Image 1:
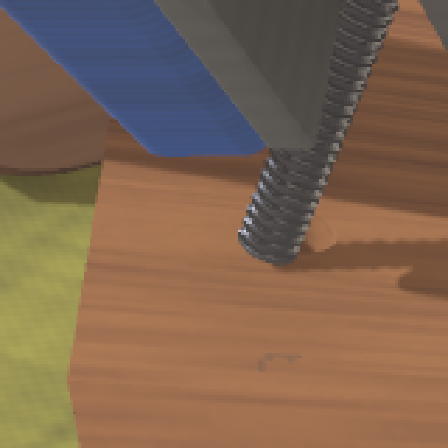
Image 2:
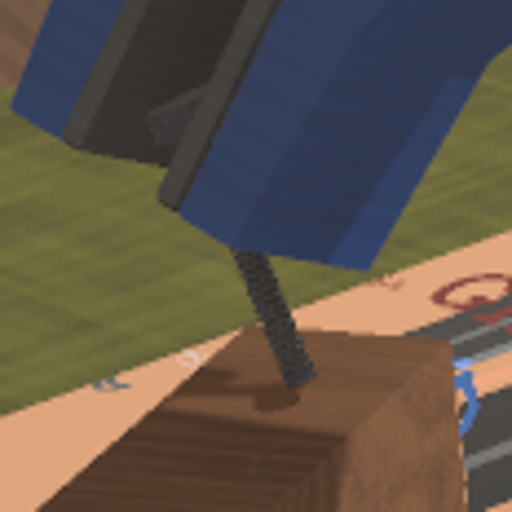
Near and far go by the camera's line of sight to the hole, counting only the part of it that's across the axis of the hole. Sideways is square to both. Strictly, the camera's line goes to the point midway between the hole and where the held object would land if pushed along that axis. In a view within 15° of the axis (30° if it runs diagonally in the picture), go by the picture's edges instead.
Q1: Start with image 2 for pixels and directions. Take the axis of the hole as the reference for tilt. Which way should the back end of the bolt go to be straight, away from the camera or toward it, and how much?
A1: Toward the camera, 12 degrees.

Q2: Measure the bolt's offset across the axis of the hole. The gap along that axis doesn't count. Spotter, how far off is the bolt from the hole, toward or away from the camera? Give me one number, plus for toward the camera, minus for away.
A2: -2.1 mm

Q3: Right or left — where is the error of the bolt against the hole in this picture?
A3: Right

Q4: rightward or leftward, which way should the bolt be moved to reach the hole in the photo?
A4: leftward

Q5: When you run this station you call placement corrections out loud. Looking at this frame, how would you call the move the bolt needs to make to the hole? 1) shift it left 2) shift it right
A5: 1

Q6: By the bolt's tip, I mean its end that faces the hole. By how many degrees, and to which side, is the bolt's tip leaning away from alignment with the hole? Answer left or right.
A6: 16 degrees, right

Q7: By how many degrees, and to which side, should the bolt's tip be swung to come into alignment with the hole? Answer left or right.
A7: 16 degrees, left

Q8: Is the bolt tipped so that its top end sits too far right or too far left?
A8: left
